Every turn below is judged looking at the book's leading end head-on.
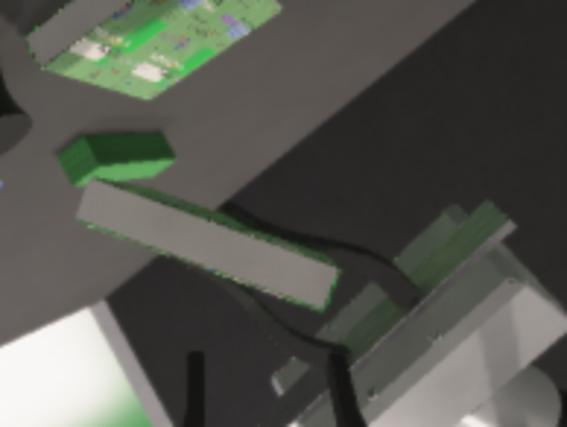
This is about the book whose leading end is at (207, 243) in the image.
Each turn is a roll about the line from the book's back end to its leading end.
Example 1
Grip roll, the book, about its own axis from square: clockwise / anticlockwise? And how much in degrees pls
23.4° anticlockwise
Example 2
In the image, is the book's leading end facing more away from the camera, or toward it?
Toward
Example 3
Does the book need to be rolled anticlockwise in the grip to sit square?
No
